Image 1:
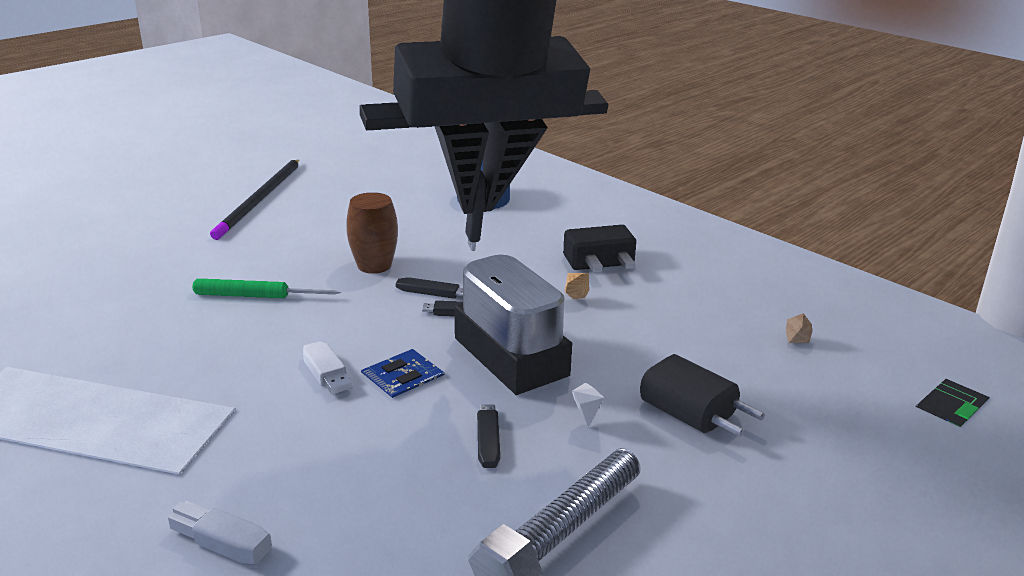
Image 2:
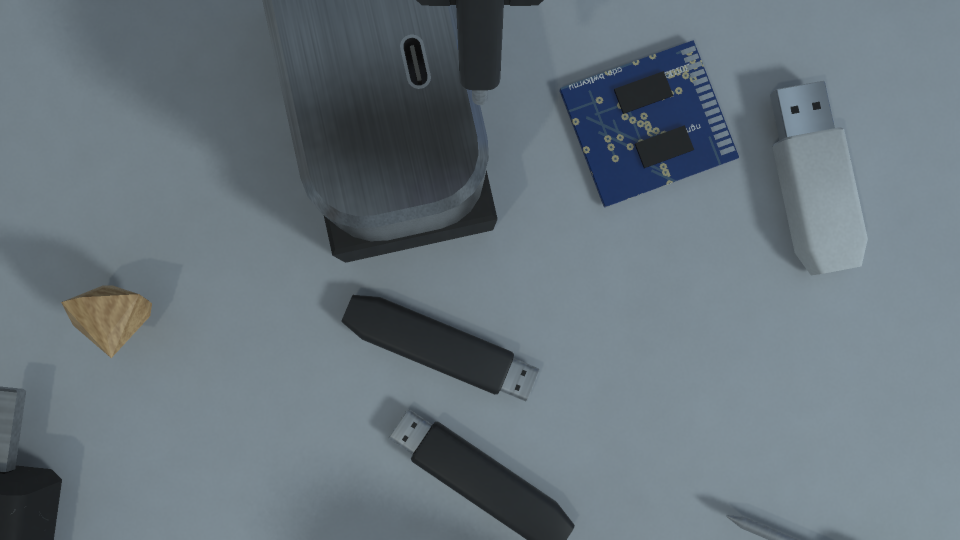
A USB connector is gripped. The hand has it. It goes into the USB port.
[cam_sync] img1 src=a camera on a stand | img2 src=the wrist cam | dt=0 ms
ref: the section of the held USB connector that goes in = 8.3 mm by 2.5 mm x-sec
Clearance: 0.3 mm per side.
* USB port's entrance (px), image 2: (415, 61)
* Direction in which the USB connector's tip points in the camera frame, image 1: [-0.12, 0.76, 0.64]
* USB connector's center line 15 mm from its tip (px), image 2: (480, 31)
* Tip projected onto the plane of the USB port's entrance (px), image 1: (471, 275)
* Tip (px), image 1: (471, 246)
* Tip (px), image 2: (480, 82)
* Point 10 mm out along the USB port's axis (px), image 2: (412, 43)
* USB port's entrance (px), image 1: (496, 280)
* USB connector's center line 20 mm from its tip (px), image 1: (474, 216)
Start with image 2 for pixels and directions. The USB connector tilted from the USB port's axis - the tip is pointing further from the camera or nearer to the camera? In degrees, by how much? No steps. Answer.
Nearer, 12 deg
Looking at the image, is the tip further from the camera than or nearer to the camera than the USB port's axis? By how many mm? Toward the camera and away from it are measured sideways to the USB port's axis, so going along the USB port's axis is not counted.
Nearer, 9 mm
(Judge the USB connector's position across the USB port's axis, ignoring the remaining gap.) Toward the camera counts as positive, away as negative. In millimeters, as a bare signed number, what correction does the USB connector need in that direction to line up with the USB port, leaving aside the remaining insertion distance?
-9
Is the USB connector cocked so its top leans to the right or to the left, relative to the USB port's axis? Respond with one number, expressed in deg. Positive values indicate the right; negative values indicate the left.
-1
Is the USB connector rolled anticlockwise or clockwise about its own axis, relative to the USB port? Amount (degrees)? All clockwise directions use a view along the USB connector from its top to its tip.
Clockwise, 13 deg
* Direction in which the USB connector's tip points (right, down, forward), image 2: [0.00, 0.27, 0.96]
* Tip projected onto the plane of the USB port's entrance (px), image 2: (477, 110)
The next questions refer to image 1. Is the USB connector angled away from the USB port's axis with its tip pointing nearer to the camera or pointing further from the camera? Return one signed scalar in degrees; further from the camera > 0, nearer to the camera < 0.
11
